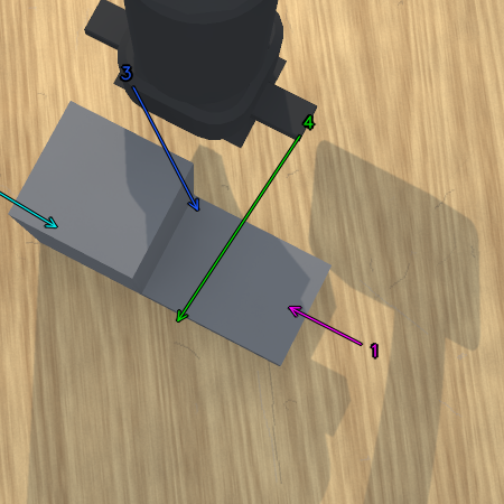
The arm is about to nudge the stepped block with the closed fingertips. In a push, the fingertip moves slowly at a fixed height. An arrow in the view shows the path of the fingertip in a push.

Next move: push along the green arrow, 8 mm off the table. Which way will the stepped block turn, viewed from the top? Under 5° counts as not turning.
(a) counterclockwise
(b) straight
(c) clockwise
c
